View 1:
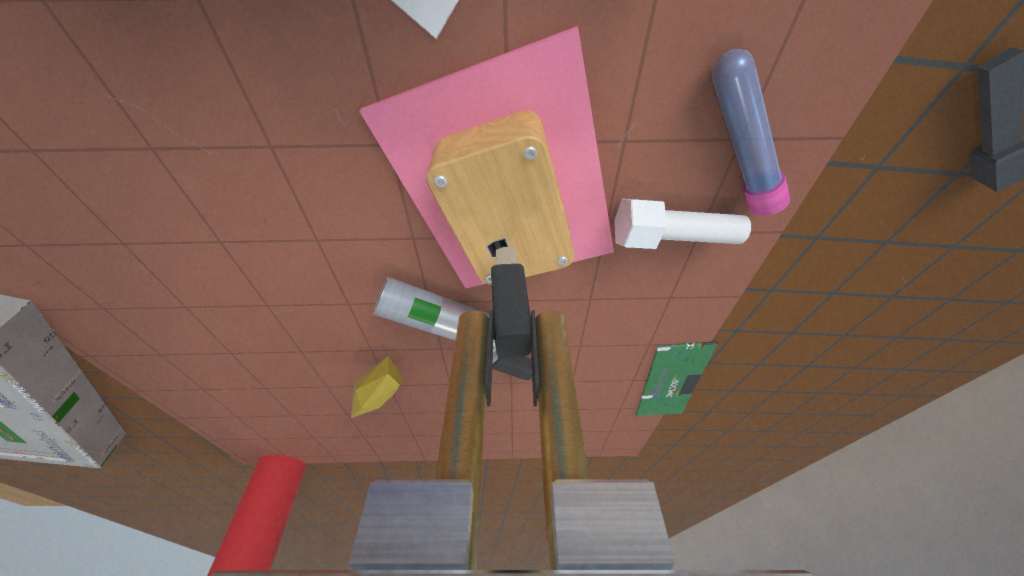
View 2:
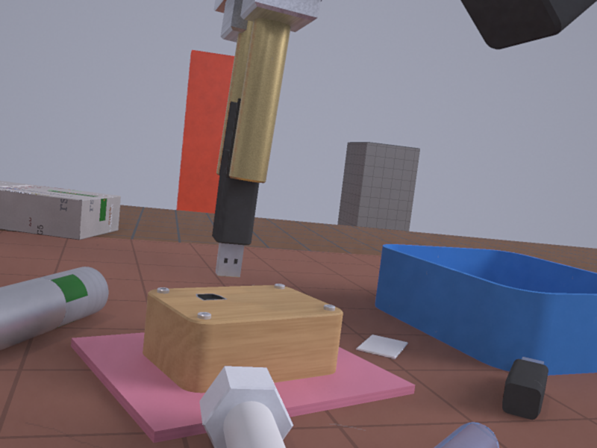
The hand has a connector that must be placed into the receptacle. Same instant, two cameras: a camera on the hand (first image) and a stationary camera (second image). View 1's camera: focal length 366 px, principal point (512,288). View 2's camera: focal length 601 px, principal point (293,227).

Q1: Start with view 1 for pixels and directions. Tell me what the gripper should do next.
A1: Swing the connector's back end 3 degrees to the left, pivoting on its tip. Twist it 18 degrees anticlockwise, as seen from its back end. Move the connector 3 mm to the left and 5 mm further from the camera. Then guide it straight in.
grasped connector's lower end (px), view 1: (505,254)
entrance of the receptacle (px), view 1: (498,249)
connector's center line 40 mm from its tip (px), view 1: (513,338)
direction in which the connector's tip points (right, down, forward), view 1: [-0.07, -0.70, 0.71]
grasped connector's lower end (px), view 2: (226,274)
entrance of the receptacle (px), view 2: (209,296)
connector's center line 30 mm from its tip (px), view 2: (237,190)
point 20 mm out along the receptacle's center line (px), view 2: (215,241)
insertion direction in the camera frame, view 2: [-0.11, 0.99, 0.11]
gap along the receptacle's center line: 9 mm
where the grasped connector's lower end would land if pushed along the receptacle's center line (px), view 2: (224,299)
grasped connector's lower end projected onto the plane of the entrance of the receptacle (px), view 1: (505,240)

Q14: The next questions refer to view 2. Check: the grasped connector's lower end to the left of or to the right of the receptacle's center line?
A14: right

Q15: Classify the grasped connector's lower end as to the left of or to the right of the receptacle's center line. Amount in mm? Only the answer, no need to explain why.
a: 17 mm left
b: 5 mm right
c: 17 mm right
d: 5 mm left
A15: b
